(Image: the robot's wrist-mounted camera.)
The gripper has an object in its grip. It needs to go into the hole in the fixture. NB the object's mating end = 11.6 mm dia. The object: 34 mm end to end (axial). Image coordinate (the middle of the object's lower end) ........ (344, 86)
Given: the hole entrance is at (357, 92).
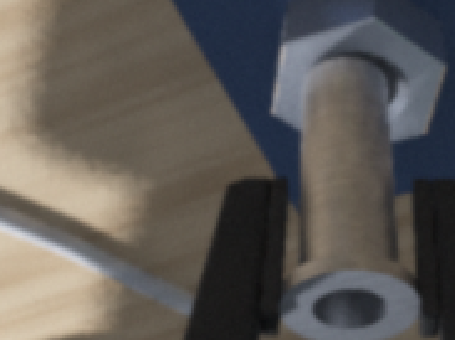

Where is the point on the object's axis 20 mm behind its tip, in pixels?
(347, 207)

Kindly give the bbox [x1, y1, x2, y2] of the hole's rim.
[314, 59, 399, 123]

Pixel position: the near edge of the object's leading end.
(345, 57)

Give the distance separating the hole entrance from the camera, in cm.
12.9 cm

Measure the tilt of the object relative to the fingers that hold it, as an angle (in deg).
4

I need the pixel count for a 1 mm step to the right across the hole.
7.2

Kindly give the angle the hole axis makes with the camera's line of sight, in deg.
41

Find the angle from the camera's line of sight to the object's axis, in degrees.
47

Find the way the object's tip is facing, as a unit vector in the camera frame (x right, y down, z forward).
[-0.02, -0.67, 0.74]

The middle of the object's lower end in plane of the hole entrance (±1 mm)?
Yes

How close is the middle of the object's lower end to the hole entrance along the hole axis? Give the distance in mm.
0.8 mm

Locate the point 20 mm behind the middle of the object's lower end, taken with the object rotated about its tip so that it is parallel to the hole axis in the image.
(343, 196)

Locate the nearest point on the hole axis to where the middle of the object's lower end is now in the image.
(357, 95)

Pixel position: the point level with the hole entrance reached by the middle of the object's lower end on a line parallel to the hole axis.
(344, 83)

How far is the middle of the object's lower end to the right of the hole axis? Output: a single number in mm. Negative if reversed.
-1.7

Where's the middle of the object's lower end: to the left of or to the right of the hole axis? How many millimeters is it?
1.7 mm left

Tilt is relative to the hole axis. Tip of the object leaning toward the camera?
Yes

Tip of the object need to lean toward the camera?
No

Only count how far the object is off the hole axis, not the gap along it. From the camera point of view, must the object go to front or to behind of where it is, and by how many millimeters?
To behind, 1.6 mm

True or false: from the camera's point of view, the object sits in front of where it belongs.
True

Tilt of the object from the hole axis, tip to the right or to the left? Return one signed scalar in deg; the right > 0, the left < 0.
-2

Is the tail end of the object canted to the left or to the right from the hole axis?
Right

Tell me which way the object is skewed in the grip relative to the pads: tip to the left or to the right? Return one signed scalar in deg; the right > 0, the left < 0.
-2

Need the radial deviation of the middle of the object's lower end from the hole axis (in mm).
2.3
